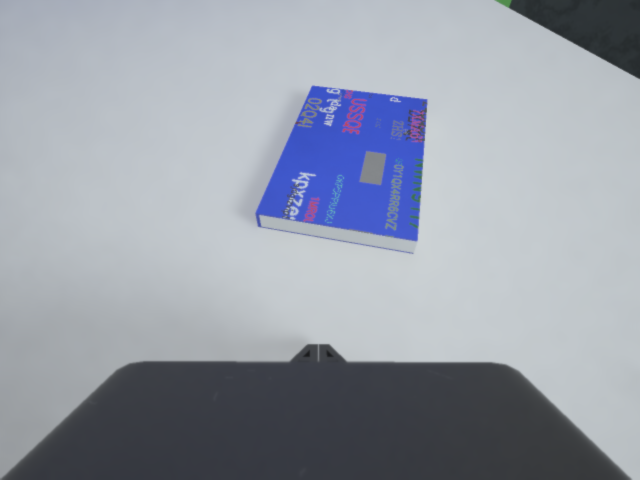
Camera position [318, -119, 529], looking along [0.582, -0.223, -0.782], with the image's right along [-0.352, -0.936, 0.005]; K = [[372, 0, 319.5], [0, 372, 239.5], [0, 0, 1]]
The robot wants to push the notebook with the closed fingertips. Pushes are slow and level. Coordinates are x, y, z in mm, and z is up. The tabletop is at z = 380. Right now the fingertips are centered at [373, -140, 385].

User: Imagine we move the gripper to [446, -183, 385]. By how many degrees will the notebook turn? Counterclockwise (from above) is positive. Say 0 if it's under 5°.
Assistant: 0
